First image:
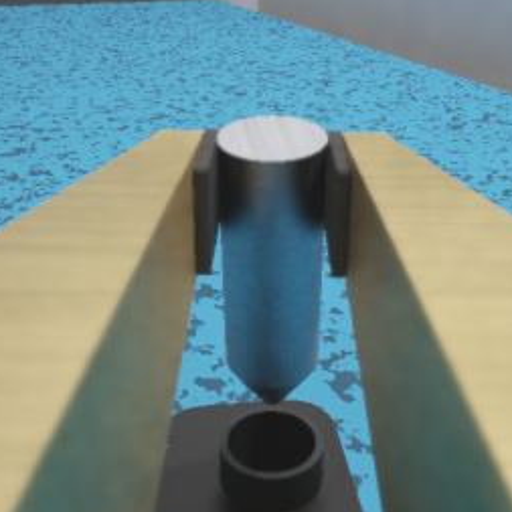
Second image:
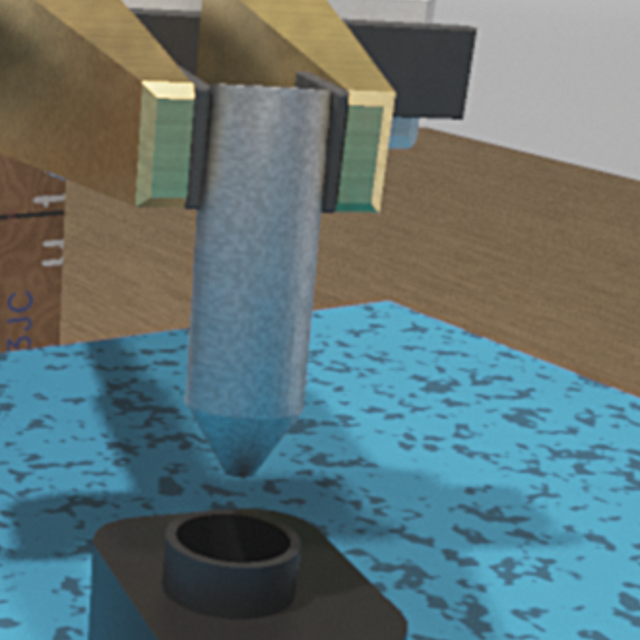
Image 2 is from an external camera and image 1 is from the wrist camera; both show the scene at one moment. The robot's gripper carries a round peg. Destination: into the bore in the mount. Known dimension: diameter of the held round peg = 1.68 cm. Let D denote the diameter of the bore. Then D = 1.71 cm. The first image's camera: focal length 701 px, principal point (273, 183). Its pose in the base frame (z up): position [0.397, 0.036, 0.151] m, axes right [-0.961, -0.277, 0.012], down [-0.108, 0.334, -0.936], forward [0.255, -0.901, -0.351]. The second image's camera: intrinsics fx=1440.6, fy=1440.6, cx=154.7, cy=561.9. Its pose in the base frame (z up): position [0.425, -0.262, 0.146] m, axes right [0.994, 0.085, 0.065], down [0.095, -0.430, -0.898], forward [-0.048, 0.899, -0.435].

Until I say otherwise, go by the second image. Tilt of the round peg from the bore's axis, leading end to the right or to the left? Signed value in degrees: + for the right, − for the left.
1.4
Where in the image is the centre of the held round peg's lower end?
(239, 473)
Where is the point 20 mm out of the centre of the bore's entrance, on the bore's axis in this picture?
(245, 409)
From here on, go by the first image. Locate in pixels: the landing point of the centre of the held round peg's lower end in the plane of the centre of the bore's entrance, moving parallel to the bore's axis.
(271, 440)
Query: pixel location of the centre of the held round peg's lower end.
(272, 396)
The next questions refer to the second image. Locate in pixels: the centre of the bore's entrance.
(233, 537)
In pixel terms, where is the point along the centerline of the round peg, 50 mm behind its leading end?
(265, 110)
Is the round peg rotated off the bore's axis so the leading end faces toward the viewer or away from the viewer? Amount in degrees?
toward, 7.1 degrees
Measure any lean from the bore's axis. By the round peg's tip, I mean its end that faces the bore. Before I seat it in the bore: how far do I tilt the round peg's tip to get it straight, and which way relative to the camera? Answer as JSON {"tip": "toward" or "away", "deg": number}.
{"tip": "away", "deg": 7.1}
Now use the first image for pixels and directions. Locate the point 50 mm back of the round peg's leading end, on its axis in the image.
(272, 154)
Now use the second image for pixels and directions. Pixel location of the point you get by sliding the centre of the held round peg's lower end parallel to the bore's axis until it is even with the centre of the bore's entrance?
(233, 537)
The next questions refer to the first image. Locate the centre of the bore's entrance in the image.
(271, 439)
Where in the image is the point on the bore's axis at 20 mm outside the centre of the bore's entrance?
(272, 351)
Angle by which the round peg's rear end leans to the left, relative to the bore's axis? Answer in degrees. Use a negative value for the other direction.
0.6
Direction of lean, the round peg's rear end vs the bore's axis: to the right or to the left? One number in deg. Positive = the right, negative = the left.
-0.6
